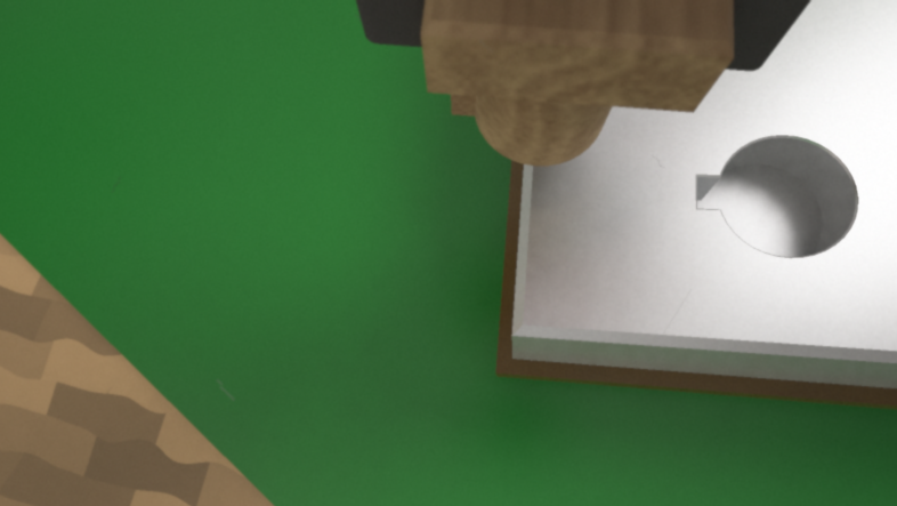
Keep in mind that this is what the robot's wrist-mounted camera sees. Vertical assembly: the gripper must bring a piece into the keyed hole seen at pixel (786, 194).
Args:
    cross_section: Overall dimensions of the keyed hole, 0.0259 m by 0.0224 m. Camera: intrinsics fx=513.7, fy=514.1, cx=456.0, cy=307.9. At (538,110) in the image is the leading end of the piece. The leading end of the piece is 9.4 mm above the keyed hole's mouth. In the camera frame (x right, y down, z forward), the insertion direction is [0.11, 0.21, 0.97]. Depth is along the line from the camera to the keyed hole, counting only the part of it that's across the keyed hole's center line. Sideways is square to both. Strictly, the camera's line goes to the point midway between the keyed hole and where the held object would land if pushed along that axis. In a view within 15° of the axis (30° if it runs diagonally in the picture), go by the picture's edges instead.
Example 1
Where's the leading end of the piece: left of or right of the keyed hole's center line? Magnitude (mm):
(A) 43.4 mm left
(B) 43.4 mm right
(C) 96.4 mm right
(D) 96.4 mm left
A

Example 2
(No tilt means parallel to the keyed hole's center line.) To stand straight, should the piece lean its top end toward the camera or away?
toward

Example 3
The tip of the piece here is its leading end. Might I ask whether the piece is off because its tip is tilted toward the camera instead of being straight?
Yes

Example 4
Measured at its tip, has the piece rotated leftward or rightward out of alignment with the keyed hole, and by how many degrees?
Leftward, 4°
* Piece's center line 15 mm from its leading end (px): (553,47)
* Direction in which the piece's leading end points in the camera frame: [0.02, 0.22, 0.98]
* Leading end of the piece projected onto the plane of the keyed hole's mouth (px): (536,139)
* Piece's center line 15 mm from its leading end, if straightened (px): (543,47)
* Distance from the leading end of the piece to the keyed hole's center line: 44.6 mm
